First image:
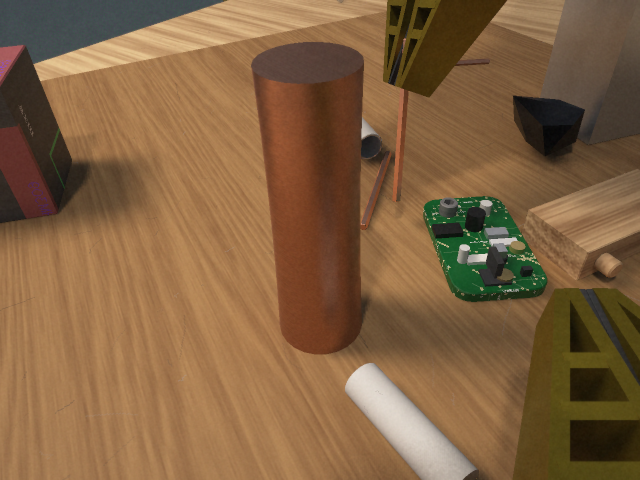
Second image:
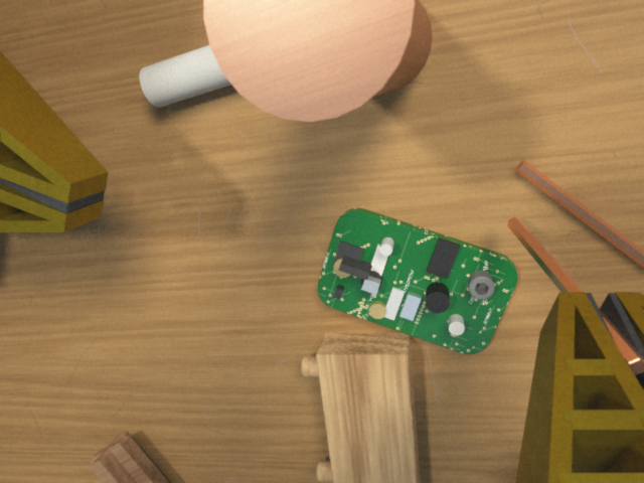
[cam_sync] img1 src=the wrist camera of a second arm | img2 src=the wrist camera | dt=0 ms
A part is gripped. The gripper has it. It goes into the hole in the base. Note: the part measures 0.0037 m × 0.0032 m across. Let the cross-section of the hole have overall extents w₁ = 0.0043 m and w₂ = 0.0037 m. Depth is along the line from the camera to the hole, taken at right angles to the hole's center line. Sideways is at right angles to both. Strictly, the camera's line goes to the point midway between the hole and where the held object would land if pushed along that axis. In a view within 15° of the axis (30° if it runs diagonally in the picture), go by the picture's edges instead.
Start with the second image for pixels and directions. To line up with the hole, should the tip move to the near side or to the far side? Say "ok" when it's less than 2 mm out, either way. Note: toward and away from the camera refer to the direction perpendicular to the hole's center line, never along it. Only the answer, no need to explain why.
Far side

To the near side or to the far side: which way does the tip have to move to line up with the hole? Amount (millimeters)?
Far side, 17.5 mm

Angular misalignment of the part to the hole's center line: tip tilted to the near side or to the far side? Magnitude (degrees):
Near side, 10.0°

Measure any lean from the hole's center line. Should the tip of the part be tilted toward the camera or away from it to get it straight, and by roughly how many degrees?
Away from the camera, 10.0°

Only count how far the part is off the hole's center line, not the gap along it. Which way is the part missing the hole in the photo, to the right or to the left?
It's missing it to the right.

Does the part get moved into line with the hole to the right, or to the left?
left

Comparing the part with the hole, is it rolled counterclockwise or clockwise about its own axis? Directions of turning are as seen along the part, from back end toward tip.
Counterclockwise

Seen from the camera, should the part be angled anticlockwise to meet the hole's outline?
No

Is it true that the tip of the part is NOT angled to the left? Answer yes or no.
no
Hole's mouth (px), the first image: (449, 202)
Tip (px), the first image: (396, 200)
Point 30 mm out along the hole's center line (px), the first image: (459, 136)
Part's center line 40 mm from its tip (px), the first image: (403, 100)
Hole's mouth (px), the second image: (481, 288)
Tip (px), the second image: (513, 222)
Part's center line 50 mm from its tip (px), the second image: (603, 328)
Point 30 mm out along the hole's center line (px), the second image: (491, 339)
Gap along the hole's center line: 2.4 mm
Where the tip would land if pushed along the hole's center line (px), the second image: (512, 220)
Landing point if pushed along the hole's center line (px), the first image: (396, 205)

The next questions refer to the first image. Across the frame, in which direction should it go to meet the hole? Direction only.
right

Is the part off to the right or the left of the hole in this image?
The left
